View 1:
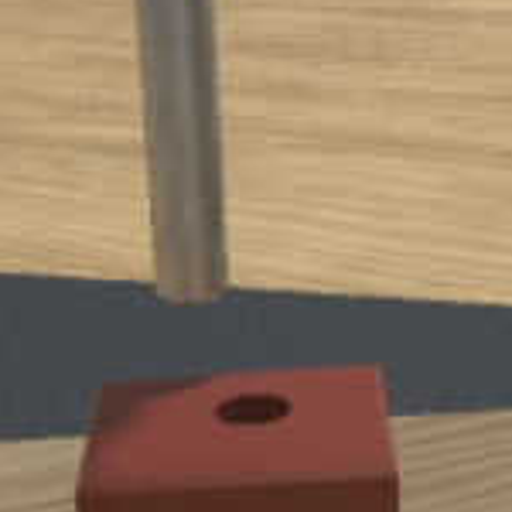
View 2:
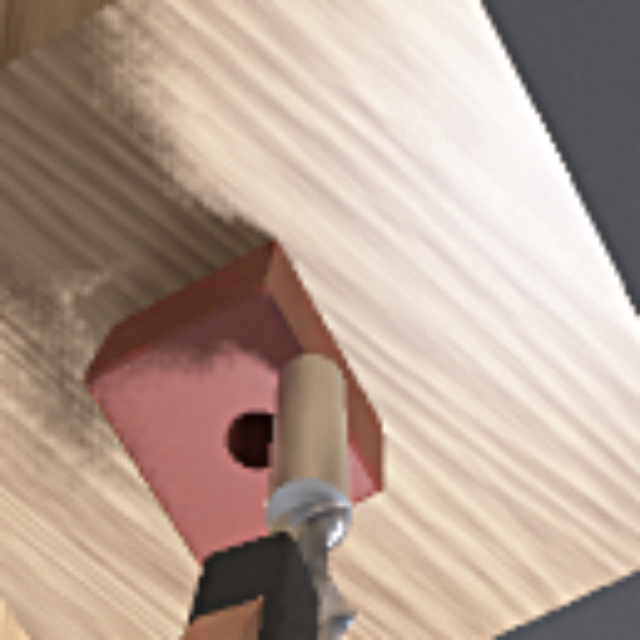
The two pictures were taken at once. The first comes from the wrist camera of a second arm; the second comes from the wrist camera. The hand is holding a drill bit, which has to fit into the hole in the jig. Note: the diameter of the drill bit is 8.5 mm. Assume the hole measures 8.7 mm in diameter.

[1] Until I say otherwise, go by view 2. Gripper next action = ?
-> Move the drill bit 5.6 mm left and 12.4 mm away from the camera. Then slide it straight in.
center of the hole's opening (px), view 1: (252, 409)
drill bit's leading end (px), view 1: (192, 294)
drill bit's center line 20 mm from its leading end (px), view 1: (182, 116)
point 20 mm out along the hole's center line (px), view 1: (242, 233)
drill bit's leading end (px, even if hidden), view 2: (310, 384)
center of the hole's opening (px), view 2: (257, 440)
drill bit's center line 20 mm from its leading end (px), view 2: (309, 442)
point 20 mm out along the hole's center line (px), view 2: (245, 500)
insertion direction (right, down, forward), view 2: [-0.01, -0.33, 0.94]
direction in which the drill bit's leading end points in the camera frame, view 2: [-0.04, -0.33, 0.94]
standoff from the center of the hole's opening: 9.5 mm
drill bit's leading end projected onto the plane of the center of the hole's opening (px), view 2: (313, 361)
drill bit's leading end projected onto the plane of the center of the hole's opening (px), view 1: (198, 371)
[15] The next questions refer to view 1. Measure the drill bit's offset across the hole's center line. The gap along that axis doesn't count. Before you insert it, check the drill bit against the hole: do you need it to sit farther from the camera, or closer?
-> Closer
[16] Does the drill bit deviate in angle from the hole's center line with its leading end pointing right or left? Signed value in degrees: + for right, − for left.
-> -0.8
